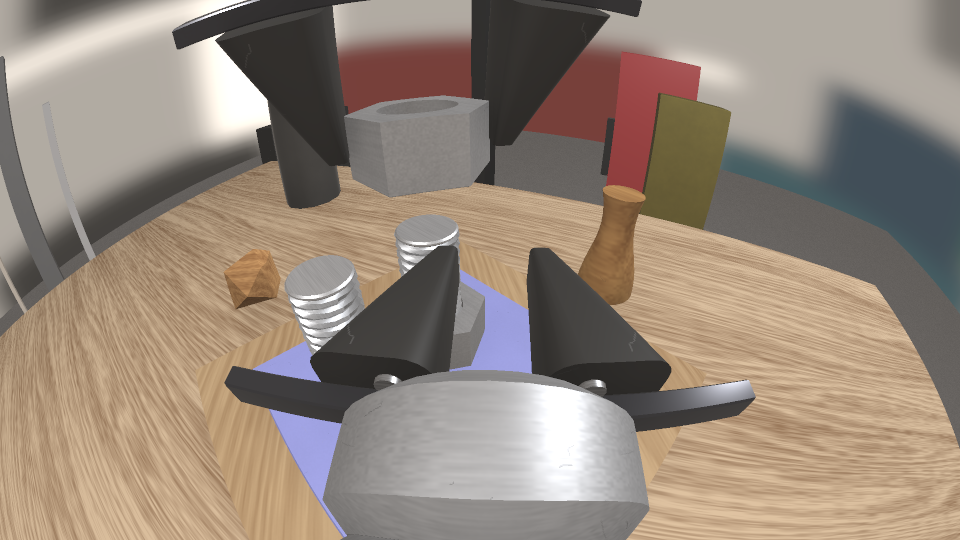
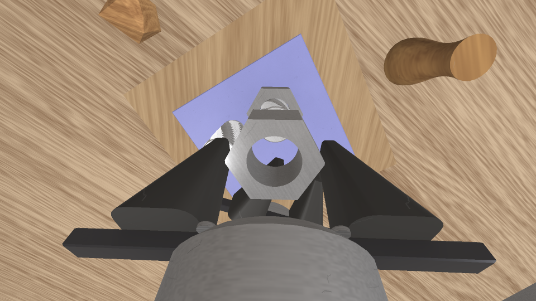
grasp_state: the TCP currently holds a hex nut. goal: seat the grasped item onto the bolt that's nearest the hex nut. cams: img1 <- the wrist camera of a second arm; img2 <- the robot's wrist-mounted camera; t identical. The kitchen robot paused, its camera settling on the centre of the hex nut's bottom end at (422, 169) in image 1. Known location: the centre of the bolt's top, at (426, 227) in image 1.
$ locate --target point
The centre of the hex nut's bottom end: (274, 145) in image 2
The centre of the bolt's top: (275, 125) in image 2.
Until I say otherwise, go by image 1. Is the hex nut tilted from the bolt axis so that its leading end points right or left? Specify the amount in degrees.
right, 1°
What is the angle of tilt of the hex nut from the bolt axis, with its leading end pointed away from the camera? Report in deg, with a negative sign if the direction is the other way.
2
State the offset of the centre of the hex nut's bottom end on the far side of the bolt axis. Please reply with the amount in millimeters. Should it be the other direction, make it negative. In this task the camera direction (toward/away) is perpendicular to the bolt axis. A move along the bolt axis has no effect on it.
-5
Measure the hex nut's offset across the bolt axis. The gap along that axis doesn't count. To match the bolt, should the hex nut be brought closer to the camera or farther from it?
Farther
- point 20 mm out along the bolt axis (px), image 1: (422, 174)
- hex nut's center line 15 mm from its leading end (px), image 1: (418, 123)
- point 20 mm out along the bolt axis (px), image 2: (275, 134)
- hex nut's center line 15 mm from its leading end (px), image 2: (274, 157)
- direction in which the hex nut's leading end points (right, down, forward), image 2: [0.05, -0.38, 0.92]
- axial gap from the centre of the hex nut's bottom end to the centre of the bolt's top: 23 mm
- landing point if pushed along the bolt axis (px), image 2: (274, 133)
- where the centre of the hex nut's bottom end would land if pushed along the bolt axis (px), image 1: (427, 234)
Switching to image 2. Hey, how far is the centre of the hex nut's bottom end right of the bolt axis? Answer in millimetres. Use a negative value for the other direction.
-1
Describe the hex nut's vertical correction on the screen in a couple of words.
Move it up
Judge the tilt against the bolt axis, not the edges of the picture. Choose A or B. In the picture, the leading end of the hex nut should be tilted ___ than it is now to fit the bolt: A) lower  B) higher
A
